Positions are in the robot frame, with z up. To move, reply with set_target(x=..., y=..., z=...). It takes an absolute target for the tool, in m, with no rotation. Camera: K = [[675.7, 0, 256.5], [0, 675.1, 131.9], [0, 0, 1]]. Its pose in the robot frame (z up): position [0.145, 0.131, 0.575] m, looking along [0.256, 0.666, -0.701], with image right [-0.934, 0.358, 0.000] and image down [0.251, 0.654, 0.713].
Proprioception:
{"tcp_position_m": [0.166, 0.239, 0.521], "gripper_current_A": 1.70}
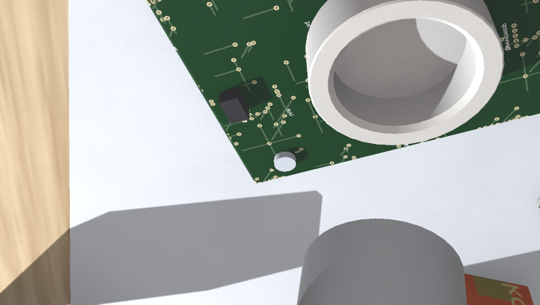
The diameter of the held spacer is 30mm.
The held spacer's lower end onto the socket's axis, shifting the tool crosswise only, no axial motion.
set_target(x=0.153, y=0.229, z=0.521)
